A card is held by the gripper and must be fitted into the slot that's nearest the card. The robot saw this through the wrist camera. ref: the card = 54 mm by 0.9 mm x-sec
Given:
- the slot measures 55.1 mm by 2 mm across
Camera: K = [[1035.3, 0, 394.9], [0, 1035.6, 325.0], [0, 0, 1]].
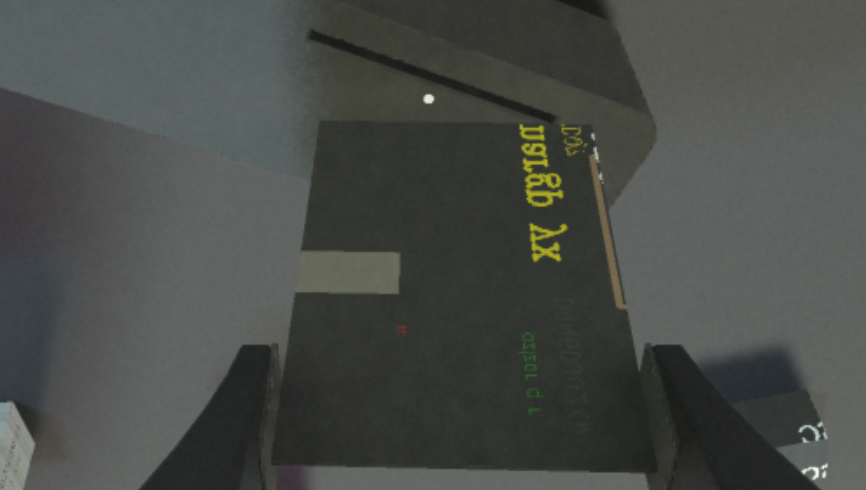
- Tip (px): (455, 123)
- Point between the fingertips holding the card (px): (459, 379)
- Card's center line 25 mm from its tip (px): (457, 200)
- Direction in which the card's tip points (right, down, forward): [0.03, -0.70, 0.71]
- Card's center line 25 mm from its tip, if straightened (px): (467, 200)
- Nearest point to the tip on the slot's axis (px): (441, 110)
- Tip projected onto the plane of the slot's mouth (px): (450, 93)
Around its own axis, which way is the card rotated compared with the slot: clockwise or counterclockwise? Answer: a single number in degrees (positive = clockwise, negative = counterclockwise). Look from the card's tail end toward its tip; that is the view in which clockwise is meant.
-23
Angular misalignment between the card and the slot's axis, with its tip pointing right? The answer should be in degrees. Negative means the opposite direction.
4
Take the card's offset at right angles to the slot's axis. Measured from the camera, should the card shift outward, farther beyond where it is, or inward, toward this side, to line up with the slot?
Inward
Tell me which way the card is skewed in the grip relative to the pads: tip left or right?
Right
